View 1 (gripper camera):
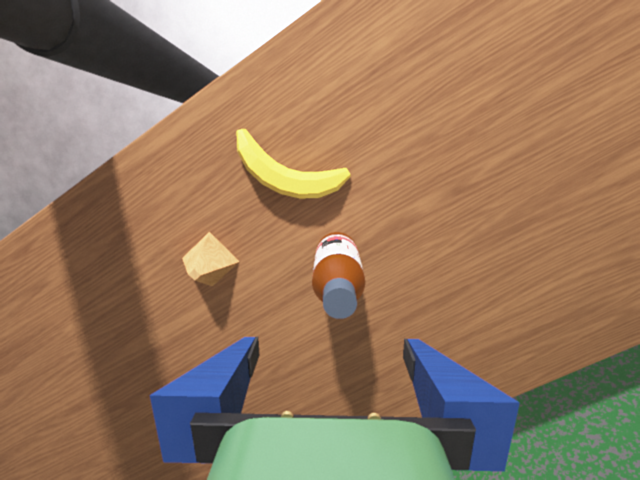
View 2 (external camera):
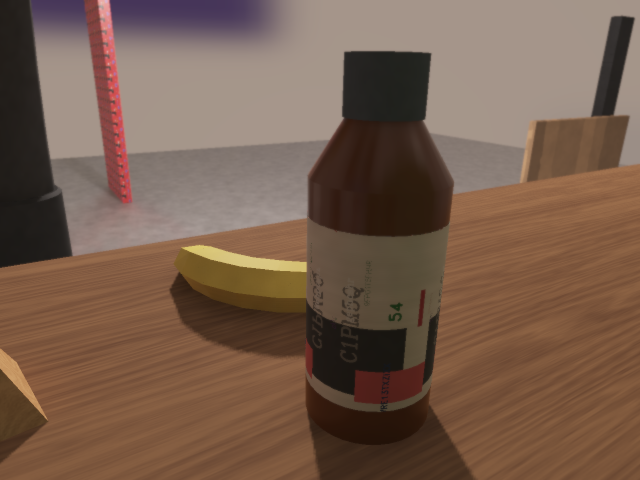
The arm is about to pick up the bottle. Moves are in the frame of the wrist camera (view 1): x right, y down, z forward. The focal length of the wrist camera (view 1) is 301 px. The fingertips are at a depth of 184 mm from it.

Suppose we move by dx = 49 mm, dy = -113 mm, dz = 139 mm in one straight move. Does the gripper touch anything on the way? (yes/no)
no

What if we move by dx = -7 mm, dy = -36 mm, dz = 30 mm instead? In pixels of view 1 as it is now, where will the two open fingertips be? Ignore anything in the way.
(257, 280) and (381, 281)

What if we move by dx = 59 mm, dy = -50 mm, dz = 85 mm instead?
(343, 256) and (442, 256)

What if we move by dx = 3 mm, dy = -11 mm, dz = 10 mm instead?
(266, 323) and (403, 324)

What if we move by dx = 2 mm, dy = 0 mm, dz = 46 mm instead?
(273, 324) and (388, 325)

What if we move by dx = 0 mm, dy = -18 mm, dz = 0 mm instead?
(259, 316) and (403, 317)

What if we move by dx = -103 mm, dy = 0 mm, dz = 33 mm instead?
(126, 329) and (246, 331)

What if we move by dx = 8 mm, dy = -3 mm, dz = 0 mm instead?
(272, 340) and (416, 342)

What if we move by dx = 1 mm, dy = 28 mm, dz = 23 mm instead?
(267, 375) and (396, 377)
